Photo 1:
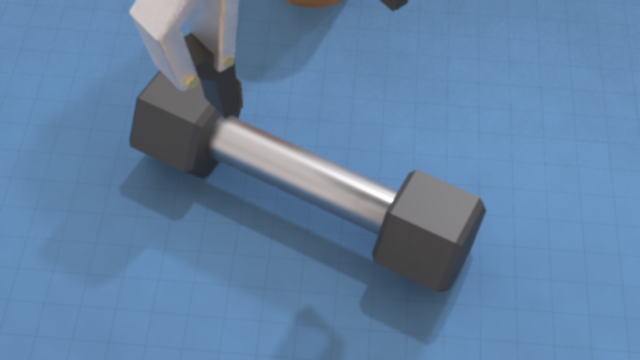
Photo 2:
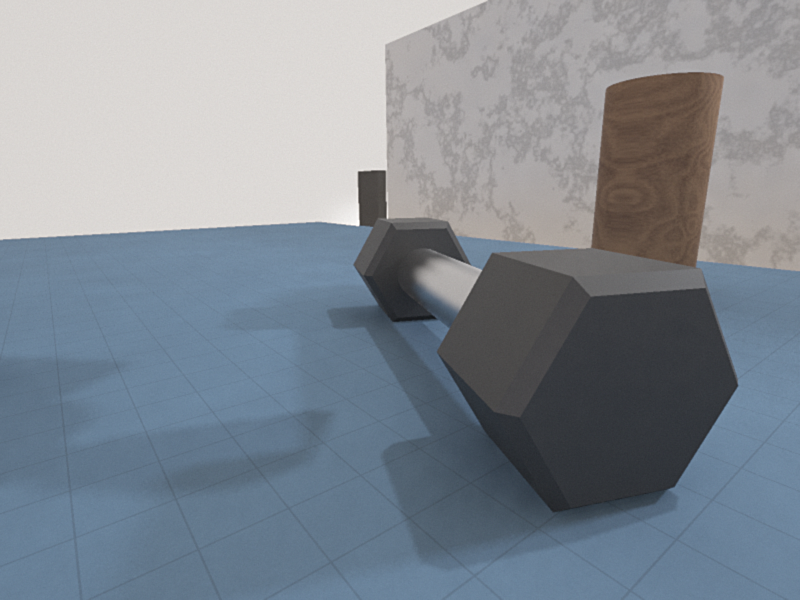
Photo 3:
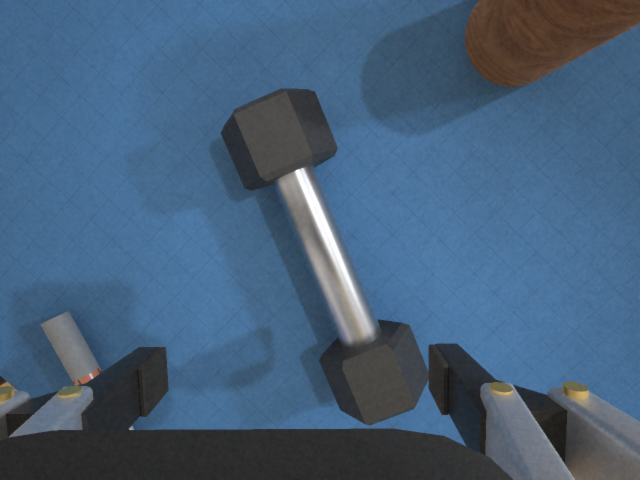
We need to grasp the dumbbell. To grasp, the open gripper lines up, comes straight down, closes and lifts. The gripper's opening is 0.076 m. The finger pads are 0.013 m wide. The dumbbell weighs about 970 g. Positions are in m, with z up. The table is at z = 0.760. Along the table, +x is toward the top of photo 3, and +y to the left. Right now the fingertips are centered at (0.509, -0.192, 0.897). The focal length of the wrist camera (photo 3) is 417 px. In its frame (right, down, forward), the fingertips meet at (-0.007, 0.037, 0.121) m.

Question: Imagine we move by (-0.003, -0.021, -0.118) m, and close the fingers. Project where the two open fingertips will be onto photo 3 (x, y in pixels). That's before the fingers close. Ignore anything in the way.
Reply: (283, 287) and (416, 285)

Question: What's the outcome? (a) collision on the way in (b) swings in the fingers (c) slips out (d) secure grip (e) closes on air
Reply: b
